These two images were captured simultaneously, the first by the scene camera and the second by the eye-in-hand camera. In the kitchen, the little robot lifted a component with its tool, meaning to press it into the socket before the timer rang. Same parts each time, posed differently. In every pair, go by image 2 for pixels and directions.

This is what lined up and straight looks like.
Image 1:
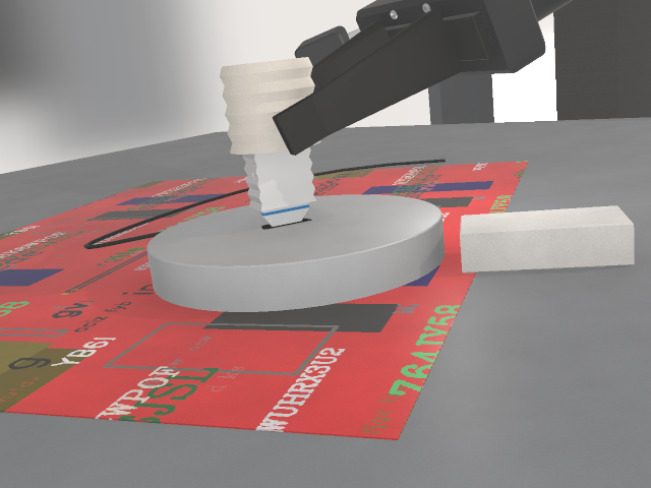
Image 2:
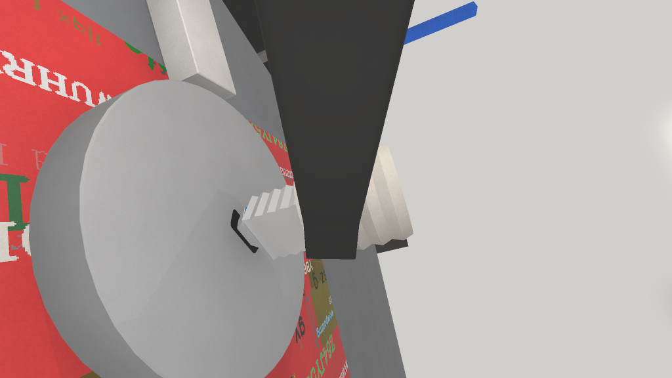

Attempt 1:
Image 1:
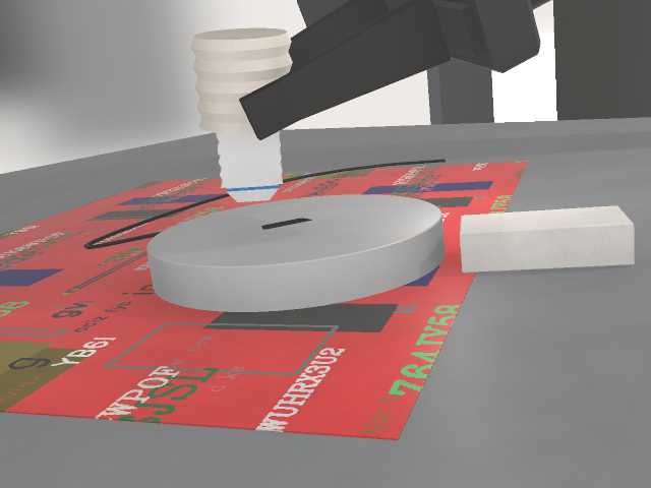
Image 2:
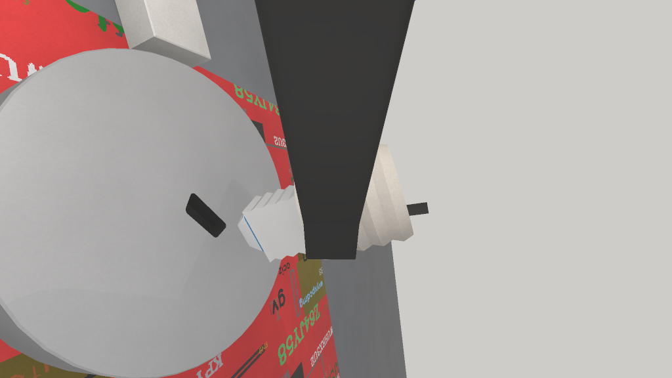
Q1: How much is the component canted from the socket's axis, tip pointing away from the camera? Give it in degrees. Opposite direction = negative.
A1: -6.9

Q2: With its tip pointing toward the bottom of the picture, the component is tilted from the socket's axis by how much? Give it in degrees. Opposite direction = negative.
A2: 7.2

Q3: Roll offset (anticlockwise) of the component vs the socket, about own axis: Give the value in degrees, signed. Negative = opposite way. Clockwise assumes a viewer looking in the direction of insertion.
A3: -19.6
